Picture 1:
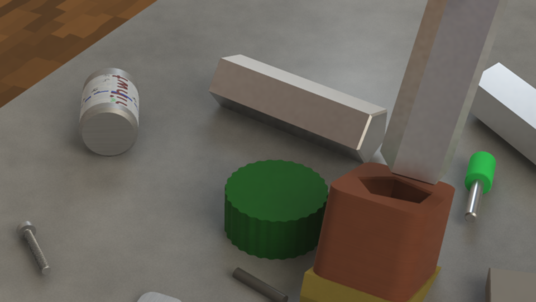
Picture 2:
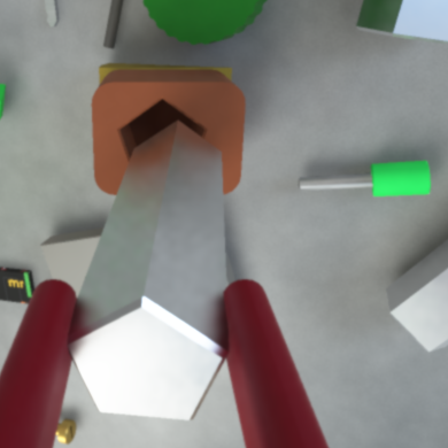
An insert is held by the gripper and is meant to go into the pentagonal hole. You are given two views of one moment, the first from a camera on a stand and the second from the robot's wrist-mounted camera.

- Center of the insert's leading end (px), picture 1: [413, 167]
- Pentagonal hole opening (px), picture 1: [395, 188]
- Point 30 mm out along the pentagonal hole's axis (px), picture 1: [408, 128]
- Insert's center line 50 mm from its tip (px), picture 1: [445, 72]
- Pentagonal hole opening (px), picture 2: [162, 143]
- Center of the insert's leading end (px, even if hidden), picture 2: [177, 161]
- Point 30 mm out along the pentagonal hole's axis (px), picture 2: [164, 164]
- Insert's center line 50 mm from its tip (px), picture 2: [166, 227]
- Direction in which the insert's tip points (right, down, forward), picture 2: [0.12, -0.42, 0.90]
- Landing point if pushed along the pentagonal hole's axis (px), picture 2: [176, 154]
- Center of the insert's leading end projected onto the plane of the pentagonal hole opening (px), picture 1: [408, 188]

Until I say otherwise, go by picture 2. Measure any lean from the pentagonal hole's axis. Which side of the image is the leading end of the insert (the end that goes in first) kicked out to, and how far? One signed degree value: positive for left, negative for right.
-8°

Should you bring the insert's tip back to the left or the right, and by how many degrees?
The left, 8°

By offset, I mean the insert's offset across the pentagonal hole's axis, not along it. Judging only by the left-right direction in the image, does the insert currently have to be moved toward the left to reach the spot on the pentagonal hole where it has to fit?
Yes

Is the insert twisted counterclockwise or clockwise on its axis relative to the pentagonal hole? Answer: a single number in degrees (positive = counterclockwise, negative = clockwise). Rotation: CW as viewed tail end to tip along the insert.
0

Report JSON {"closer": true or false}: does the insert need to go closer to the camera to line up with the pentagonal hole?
{"closer": true}

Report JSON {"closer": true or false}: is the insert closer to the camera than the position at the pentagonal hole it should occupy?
{"closer": false}

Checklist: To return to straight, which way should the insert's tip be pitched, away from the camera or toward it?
The tip should be pitched 6° away from the camera.

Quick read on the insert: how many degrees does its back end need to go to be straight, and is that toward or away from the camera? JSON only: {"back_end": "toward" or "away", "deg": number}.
{"back_end": "toward", "deg": 6}

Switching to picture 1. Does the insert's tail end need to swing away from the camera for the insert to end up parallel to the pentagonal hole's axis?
Yes

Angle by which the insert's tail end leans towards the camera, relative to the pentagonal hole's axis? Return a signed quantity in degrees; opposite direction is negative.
8
